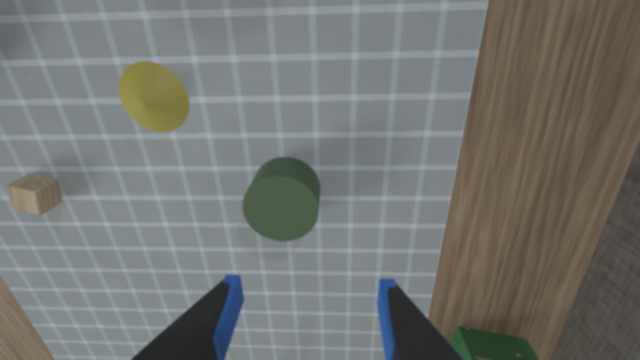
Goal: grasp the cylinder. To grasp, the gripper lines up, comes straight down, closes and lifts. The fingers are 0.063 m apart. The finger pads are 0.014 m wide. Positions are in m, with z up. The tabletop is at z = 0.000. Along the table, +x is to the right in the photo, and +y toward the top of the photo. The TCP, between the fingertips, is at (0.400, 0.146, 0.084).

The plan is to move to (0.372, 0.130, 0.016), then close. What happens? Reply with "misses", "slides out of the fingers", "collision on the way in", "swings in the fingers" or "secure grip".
slides out of the fingers

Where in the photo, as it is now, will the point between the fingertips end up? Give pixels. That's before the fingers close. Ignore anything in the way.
(276, 229)
